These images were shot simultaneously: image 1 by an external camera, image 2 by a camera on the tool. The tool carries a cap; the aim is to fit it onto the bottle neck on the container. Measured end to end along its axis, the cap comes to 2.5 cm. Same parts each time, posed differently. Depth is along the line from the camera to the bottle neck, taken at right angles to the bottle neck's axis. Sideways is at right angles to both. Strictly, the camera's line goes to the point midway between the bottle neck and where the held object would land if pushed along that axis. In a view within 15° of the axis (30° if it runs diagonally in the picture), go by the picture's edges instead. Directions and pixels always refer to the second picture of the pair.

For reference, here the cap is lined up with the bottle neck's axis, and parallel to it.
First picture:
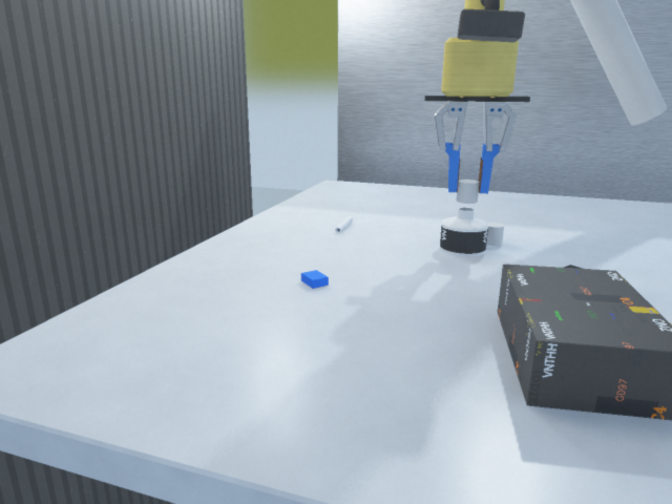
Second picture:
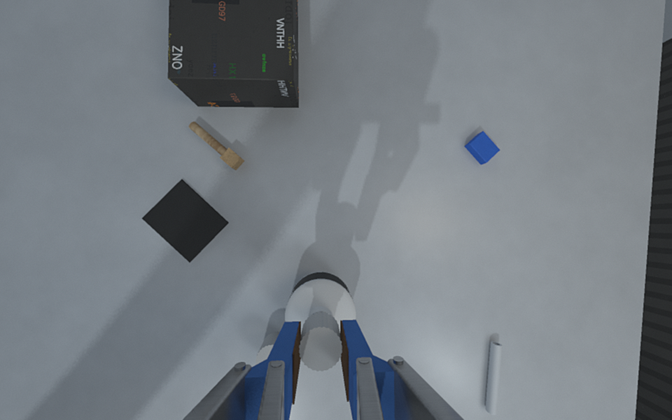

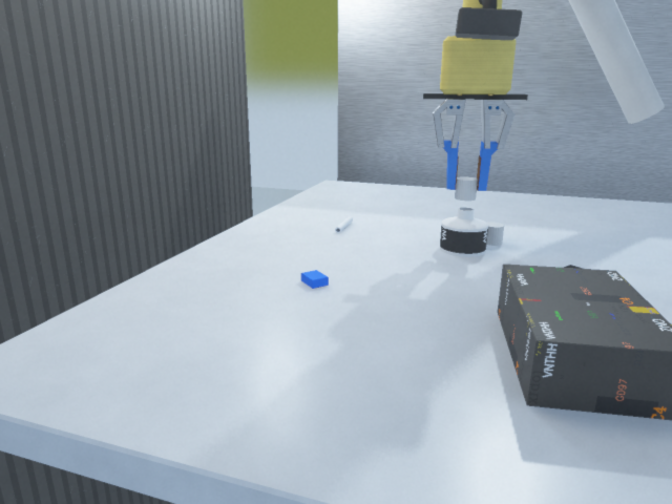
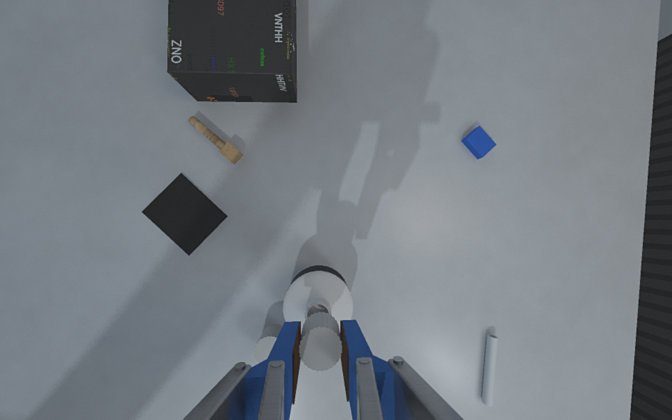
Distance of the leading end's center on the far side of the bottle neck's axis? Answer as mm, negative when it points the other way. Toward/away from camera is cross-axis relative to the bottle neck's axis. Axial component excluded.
6
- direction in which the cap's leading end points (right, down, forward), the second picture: [-0.06, 0.05, 1.00]

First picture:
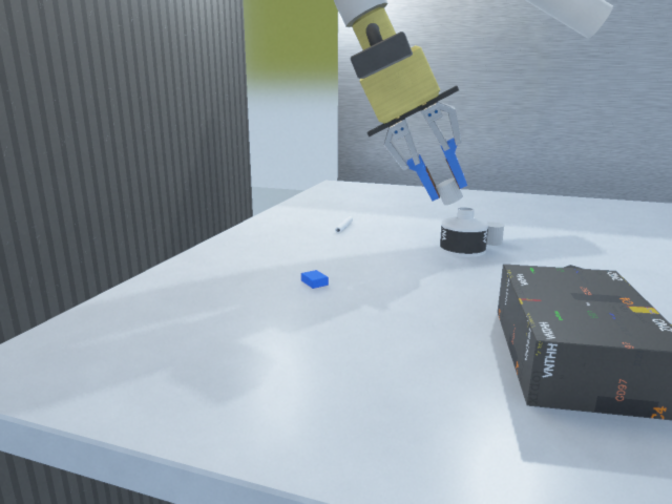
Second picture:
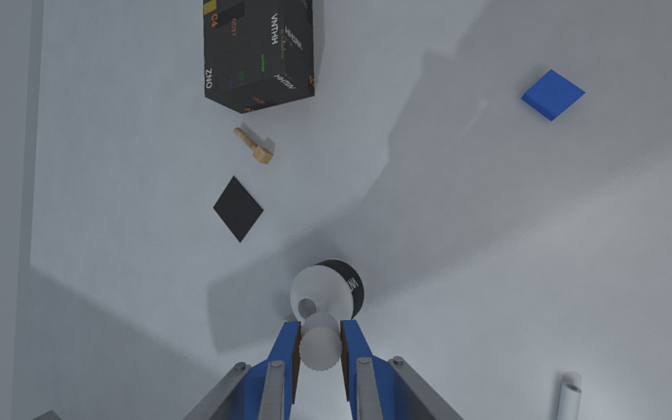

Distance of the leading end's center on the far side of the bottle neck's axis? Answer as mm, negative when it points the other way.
-6
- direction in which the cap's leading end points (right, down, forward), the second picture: [-0.06, 0.05, 1.00]

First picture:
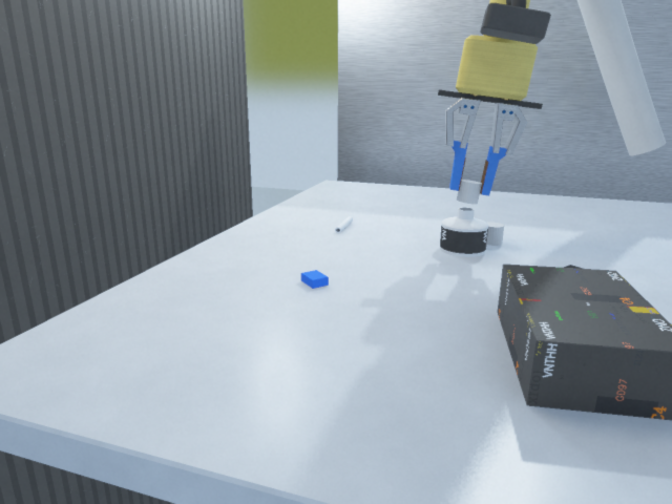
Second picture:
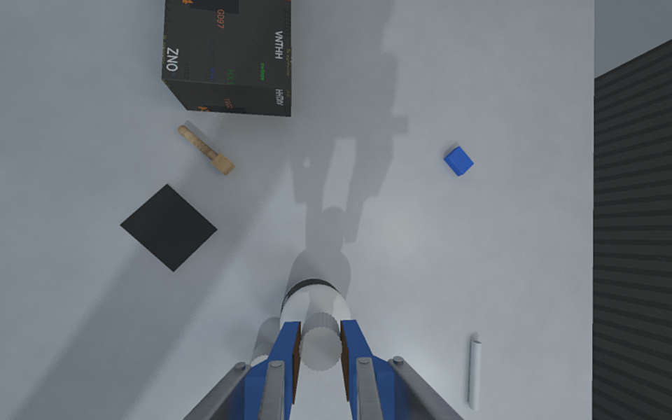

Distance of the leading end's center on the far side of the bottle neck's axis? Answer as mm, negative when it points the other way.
-3
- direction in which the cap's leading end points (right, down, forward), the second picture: [-0.06, 0.05, 1.00]

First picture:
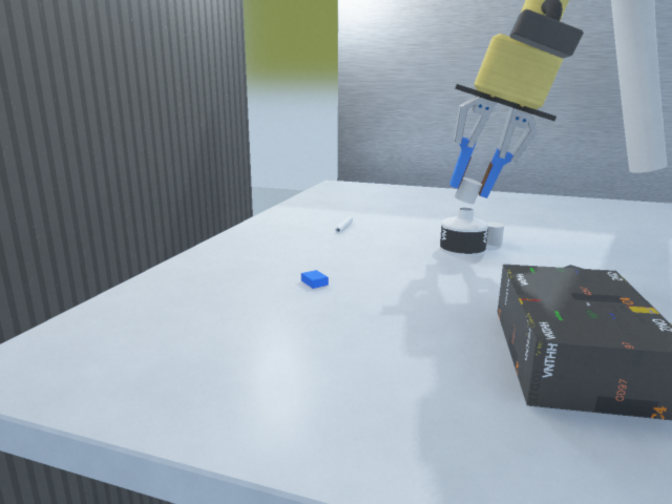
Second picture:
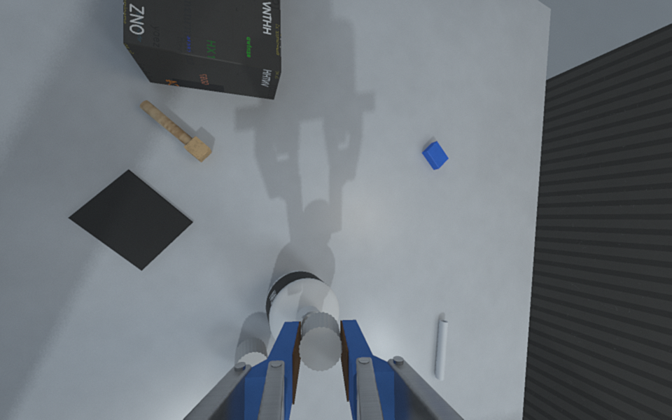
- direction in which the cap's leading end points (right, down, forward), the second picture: [-0.06, 0.05, 1.00]

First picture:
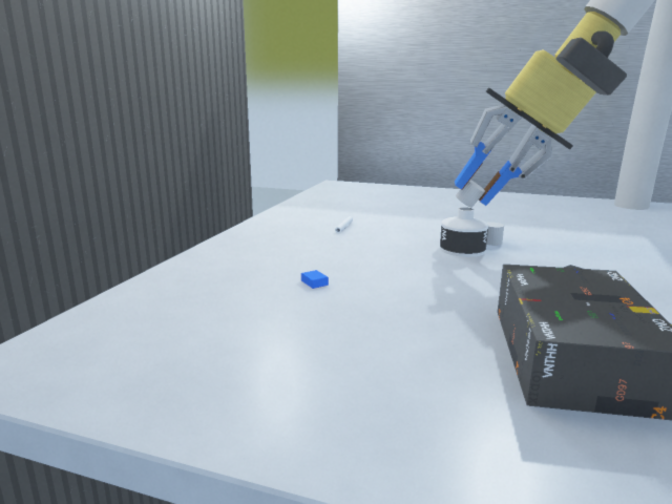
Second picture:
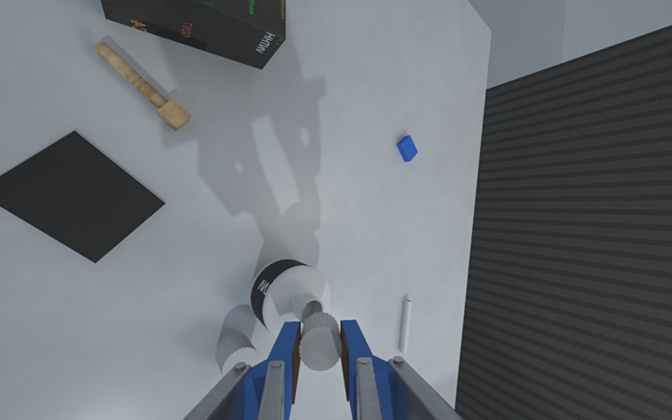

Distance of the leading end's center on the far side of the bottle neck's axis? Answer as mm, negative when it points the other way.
9
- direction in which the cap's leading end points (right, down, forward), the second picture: [-0.06, 0.05, 1.00]
